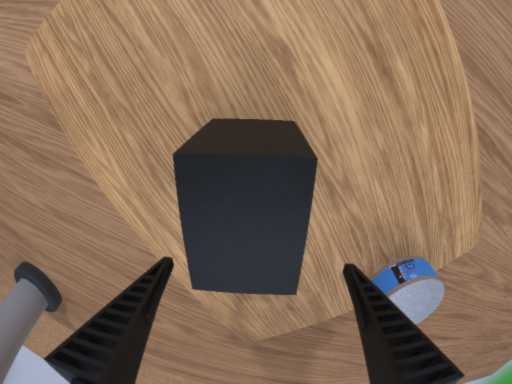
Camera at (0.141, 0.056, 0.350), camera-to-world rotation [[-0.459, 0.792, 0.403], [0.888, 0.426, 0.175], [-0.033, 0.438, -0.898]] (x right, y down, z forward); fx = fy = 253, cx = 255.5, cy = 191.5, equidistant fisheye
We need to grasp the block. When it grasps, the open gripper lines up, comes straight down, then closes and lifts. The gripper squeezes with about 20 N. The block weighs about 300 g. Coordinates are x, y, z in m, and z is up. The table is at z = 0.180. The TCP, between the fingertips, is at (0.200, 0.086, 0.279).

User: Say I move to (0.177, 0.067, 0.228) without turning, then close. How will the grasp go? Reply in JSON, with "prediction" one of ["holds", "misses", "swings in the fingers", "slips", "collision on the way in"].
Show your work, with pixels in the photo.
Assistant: Open fingertips: (185, 151) and (315, 155)
Their height above the table: 0.048 m
Way in: clear.
The fingers overlap it by 0.032 m from their tips.
Width at the pads: 0.055 m
Once gripped, the pads press on it head-on.
Weight: about 300 g
Center of mass: (248, 195), 0.029 m horizontally from the middle of where it's gripped
The pads can hold that.
Answer: {"prediction": "holds"}

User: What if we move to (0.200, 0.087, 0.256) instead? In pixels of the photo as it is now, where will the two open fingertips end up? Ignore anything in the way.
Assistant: (190, 230) and (334, 235)

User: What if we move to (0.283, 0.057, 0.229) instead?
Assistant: (129, 270) and (215, 280)
